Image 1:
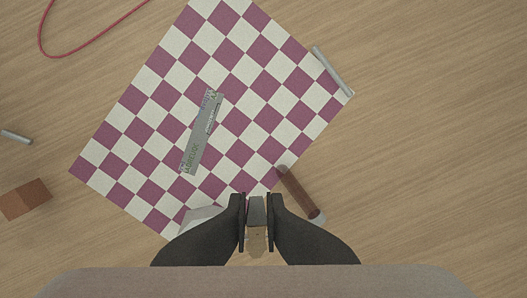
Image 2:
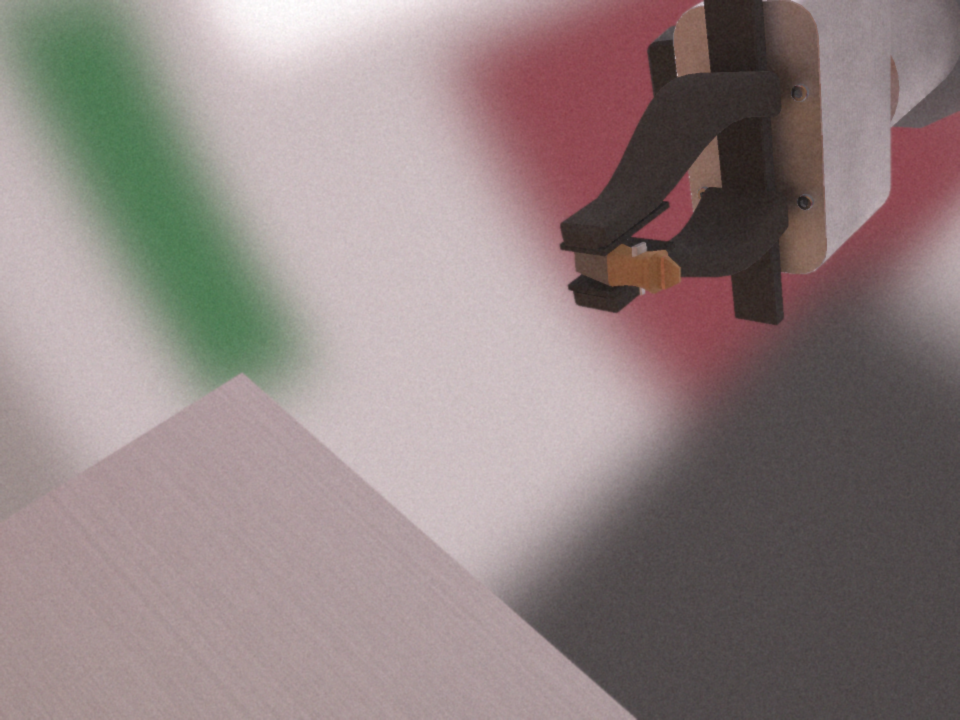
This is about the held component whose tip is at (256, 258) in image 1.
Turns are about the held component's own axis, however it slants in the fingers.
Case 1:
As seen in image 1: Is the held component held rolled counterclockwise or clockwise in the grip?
counterclockwise
